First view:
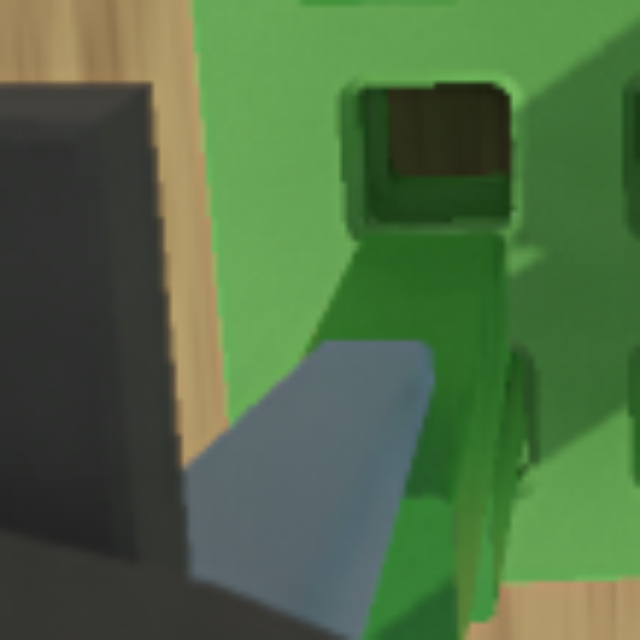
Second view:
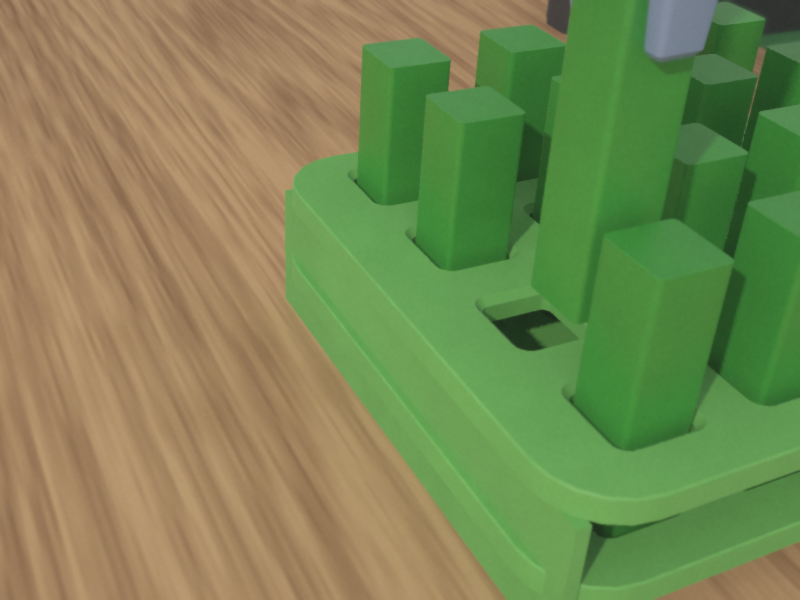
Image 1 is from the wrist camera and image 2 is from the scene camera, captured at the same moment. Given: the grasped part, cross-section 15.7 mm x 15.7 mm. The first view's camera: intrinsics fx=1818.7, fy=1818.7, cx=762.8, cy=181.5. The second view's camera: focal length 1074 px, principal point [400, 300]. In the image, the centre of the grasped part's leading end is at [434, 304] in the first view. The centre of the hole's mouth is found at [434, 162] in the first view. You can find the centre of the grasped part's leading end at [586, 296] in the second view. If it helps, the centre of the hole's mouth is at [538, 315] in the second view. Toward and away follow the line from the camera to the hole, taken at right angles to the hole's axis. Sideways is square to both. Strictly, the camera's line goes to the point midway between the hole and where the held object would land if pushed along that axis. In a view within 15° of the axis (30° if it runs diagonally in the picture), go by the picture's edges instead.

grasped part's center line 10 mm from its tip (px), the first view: [425, 333]
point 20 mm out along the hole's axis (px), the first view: [411, 212]
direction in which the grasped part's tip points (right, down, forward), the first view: [-0.08, -0.23, 0.97]
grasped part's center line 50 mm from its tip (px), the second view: [632, 32]
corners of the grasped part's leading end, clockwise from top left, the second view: [528, 284], [596, 270], [645, 309], [574, 325]
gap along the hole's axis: 11.8 mm
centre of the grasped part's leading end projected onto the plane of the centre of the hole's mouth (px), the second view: [576, 348]
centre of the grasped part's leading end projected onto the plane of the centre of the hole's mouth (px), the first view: [446, 270]
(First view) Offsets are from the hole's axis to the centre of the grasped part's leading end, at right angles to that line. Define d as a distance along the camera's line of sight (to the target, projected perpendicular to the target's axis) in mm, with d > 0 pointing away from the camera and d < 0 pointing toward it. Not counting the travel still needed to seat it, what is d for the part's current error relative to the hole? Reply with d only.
11.3
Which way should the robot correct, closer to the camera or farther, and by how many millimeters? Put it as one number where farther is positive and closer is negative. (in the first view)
-11.3 mm
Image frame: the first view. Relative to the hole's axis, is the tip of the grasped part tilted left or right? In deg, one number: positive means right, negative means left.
-1
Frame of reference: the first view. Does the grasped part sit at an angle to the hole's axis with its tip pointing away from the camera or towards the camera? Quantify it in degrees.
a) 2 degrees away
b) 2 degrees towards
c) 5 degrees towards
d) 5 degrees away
a
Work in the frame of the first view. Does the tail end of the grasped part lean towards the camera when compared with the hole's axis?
yes
